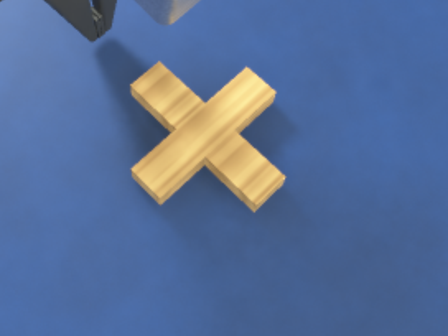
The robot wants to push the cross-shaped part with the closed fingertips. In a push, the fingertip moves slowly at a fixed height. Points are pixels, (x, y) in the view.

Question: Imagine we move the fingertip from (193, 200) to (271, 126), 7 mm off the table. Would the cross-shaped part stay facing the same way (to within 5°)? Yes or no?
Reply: No
